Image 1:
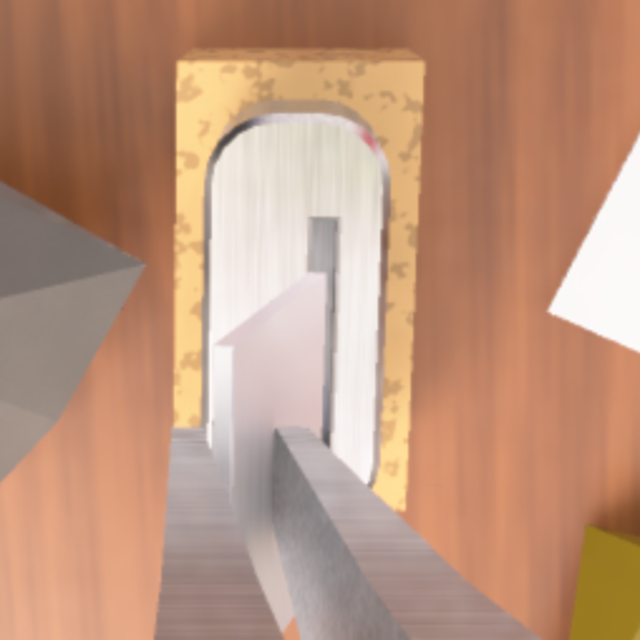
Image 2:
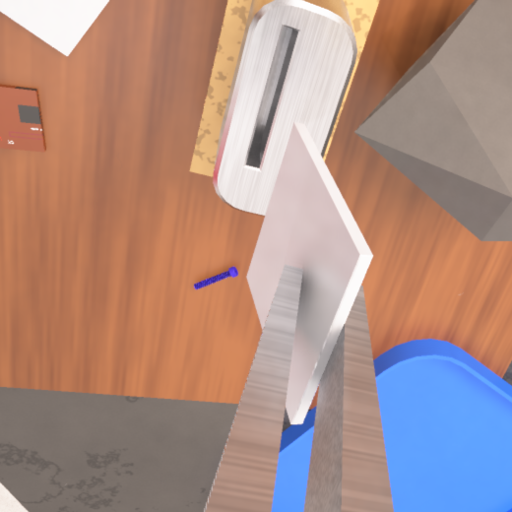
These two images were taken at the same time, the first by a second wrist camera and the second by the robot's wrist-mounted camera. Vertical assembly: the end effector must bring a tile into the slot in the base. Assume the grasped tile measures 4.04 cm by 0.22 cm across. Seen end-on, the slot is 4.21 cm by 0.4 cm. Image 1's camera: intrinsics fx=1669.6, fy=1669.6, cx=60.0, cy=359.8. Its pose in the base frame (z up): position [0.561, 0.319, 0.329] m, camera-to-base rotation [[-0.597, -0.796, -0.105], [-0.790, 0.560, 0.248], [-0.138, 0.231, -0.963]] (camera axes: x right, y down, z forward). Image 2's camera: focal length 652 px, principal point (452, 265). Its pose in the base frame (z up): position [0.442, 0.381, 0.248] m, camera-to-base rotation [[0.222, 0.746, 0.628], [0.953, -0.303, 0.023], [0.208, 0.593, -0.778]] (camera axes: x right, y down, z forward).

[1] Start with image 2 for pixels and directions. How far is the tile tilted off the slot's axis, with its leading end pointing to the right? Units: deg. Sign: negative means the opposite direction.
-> -13
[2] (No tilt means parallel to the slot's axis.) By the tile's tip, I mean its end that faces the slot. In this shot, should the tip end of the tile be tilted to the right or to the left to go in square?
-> It should be tilted to the right.
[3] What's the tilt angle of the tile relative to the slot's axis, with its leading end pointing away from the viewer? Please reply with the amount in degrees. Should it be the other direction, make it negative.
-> -3
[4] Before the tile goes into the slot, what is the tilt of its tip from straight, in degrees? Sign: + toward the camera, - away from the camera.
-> +3°
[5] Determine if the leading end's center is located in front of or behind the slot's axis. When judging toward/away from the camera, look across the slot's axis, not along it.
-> Behind
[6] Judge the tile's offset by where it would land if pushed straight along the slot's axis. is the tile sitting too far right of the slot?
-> yes
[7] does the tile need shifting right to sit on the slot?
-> no
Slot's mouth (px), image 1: (320, 353)
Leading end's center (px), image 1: (313, 428)
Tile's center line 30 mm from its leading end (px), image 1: (253, 497)
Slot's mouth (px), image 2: (270, 102)
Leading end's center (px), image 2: (273, 205)
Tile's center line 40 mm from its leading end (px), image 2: (323, 332)
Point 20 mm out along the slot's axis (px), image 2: (270, 134)
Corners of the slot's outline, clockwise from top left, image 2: (283, 26), (298, 31), (259, 169), (245, 166)
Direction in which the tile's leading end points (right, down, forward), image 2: [-0.40, -0.63, 0.67]
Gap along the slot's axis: 50.4 mm
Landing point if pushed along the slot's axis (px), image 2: (274, 110)
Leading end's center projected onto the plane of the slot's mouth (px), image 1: (311, 341)
